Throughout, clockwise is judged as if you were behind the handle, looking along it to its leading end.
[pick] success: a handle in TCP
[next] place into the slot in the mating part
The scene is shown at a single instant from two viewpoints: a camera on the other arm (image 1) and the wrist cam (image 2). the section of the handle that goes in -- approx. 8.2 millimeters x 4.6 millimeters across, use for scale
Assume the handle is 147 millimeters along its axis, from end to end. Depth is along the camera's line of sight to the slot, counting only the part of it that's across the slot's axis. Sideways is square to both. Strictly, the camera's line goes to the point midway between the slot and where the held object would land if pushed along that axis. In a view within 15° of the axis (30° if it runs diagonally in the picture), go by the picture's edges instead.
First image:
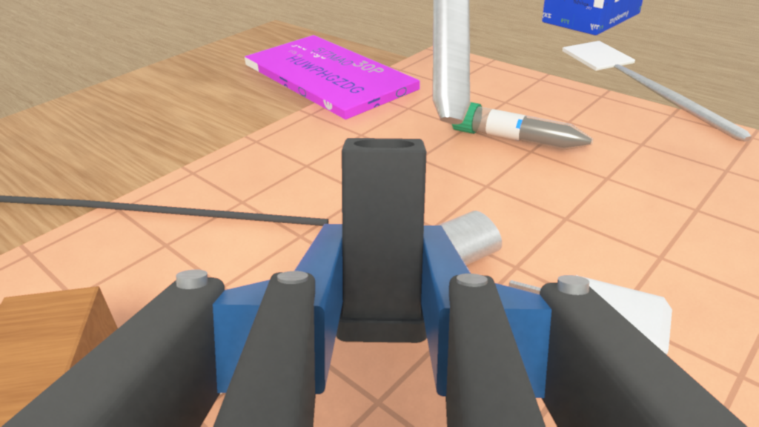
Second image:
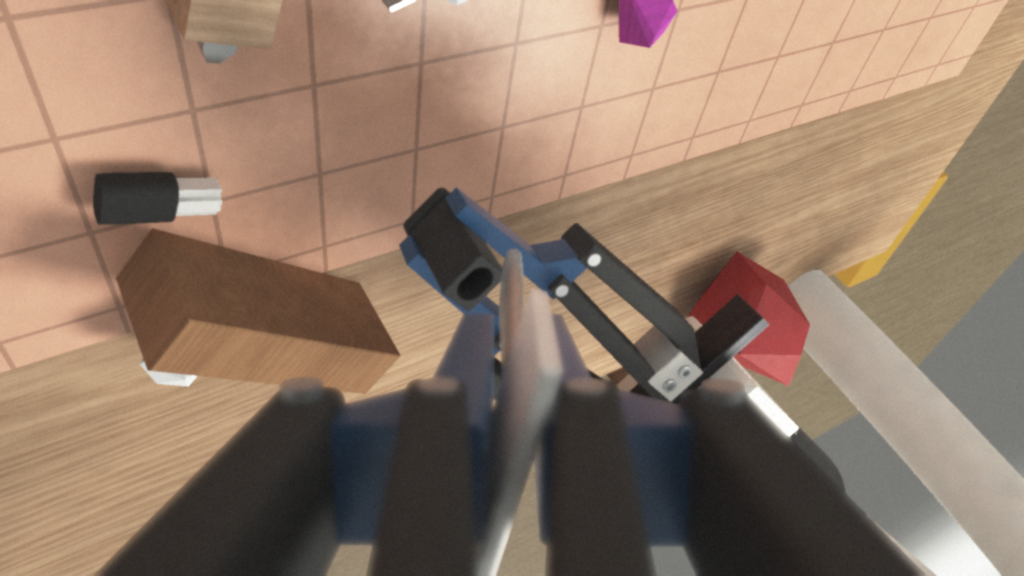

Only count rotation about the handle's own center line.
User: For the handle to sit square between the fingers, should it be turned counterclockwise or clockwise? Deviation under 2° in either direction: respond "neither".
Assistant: counterclockwise

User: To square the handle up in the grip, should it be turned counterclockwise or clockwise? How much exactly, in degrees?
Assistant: 17° counterclockwise

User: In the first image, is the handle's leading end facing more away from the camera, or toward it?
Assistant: toward
